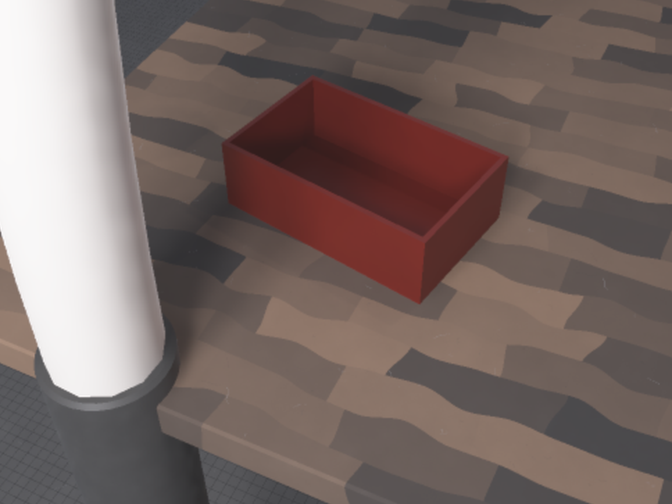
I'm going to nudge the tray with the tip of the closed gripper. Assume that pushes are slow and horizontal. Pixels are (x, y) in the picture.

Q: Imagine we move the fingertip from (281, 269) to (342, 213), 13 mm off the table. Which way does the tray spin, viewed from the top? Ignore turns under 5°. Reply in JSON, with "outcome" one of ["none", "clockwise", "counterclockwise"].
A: {"outcome": "none"}
